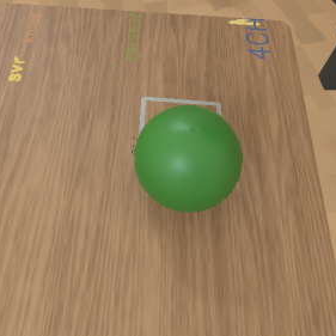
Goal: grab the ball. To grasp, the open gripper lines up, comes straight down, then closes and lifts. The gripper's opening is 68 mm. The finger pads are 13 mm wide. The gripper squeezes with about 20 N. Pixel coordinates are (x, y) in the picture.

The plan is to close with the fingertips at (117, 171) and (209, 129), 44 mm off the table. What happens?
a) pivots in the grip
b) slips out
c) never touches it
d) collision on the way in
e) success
d
